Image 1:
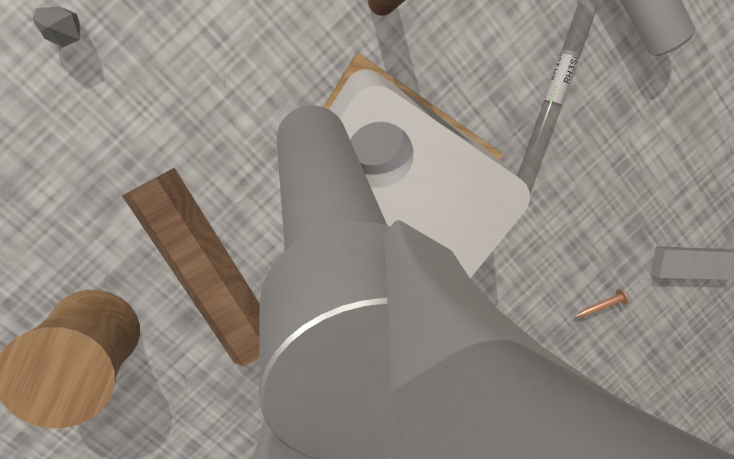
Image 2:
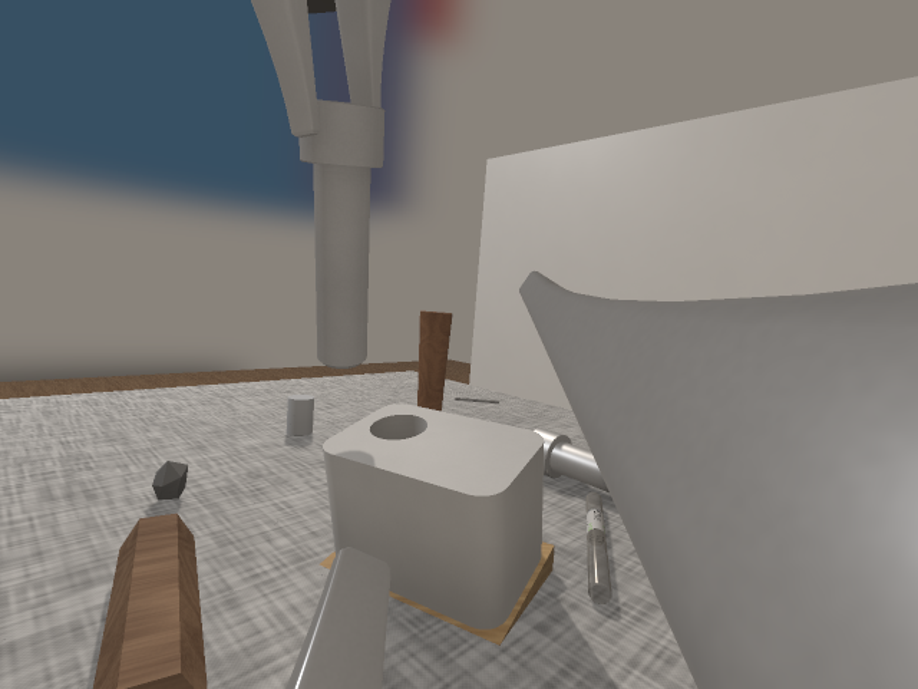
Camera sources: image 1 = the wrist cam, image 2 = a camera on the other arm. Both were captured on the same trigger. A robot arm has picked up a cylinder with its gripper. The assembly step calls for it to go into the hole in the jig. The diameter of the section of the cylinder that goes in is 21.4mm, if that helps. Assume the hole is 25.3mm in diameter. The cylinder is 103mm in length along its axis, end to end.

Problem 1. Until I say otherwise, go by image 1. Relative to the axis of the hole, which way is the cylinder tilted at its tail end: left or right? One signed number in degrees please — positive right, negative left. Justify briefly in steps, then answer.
Leading end at [311, 137]
50 mm back along its center line: [329, 212]
If it were straight, that would be at [304, 189]
The difference has a component of 24.9 px right
At about 4.5 px/mm, that's 24.9 / 4.5 = 5.5 mm
Its tail end leans asin(5.5 / 50) = 6° that way, so its leading end points left
Answer: 6
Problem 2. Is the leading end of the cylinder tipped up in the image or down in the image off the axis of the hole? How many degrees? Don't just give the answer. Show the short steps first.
Leading end at [311, 137]
50 mm back along its center line: [329, 212]
If it were straight, that would be at [304, 189]
The difference has a component of 24.0 px down in the image
At about 4.22 px/mm, that's 24.0 / 4.22 = 5.7 mm
Its tail end leans asin(5.7 / 50) = 7° that way, so its leading end points up in the image
Answer: 7° up
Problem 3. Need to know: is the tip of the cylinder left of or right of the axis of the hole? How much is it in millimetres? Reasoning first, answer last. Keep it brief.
Leading end at [311, 137], hole at [379, 155]
Gap along the axis ≈ 27.3 mm
Pushed straight in, it lands at [313, 120]
Its miss has a component of 65.4 px left
Scale that way ≈ 2.73 px/mm
Offset = 65.4 / 2.73 = 24.0 mm
Answer: 24.0 mm left
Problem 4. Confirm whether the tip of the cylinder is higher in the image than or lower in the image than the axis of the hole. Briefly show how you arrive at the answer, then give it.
Leading end at [311, 137], hole at [379, 155]
Gap along the axis ≈ 27.3 mm
Pushed straight in, it lands at [313, 120]
Its miss has a component of 36.5 px up in the image
Scale that way ≈ 2.7 px/mm
Offset = 36.5 / 2.7 = 13.5 mm
Answer: higher
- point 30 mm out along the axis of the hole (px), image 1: [388, 180]
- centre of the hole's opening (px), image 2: [398, 426]
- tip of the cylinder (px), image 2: [342, 360]
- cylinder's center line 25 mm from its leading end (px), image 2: [342, 307]
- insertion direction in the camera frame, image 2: [0.03, 0.96, 0.28]
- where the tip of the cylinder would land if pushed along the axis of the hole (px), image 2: [348, 416]
